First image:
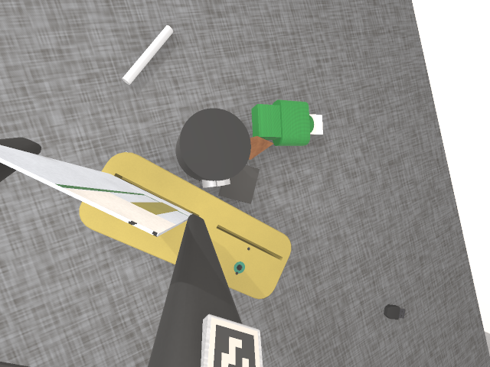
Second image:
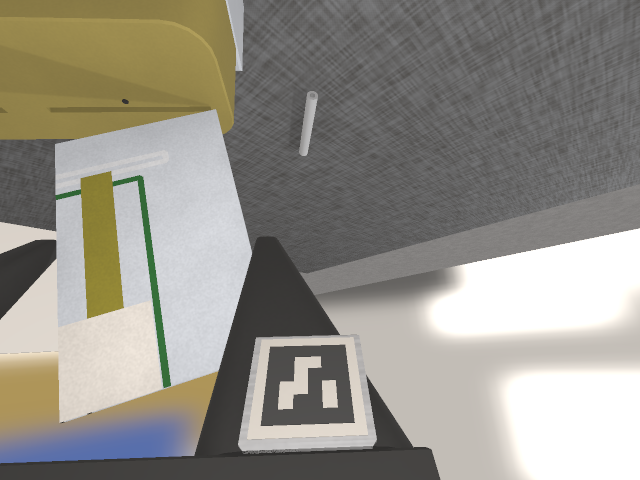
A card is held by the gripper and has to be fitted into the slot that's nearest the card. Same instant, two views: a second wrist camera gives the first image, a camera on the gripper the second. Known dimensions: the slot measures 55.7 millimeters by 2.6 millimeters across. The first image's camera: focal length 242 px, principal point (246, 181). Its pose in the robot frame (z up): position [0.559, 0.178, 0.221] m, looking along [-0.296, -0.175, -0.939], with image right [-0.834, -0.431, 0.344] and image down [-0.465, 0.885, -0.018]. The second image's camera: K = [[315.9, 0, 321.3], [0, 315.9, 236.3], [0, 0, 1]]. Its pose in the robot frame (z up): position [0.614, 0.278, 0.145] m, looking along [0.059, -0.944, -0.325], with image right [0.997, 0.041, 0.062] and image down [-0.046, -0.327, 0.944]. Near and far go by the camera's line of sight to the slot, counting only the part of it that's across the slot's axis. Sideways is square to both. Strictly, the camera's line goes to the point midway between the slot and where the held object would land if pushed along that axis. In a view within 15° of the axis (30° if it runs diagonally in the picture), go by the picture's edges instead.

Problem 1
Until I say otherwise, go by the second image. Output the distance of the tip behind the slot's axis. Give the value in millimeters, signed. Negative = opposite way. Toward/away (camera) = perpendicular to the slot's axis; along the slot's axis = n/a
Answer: -2

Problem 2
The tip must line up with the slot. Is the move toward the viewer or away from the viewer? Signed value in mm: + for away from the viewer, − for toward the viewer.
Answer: +2

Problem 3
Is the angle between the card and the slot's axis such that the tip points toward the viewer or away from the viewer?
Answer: away

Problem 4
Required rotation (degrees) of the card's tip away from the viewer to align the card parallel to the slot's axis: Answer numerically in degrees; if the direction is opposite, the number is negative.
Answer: -10

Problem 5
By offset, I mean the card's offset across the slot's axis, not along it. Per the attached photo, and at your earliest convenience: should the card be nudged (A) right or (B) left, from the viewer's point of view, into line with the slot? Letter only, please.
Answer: B

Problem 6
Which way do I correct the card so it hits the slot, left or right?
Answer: left

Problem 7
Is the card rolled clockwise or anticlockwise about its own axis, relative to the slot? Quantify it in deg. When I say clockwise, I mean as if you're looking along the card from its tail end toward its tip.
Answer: anticlockwise, 2 degrees

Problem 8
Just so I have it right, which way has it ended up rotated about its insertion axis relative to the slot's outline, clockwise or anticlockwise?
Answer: Anticlockwise

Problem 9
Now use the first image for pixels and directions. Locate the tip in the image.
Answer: (152, 195)

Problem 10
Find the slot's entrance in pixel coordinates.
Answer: (158, 197)

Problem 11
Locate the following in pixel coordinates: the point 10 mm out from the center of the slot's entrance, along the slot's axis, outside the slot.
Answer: (158, 197)

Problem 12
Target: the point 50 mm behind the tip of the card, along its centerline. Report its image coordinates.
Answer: (116, 191)

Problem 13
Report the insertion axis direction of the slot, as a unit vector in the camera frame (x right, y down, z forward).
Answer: [-0.34, 0.02, 0.94]

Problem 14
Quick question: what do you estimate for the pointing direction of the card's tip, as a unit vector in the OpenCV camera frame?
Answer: [-0.11, 0.09, 0.99]

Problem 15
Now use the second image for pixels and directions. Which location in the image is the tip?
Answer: (138, 126)

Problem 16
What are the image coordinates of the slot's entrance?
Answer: (131, 109)

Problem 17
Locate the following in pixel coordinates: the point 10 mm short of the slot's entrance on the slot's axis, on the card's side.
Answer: (127, 133)

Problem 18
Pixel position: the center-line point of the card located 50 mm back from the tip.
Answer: (156, 257)

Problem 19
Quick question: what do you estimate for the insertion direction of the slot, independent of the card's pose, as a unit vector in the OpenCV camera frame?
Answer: [-0.06, -0.94, 0.32]

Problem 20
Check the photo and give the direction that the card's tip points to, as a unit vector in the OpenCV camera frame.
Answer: [-0.30, -0.89, 0.35]

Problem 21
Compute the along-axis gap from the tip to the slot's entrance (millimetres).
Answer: 8 mm

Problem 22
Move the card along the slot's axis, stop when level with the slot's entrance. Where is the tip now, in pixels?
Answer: (141, 108)

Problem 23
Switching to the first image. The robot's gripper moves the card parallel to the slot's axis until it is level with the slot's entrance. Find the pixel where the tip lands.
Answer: (153, 194)
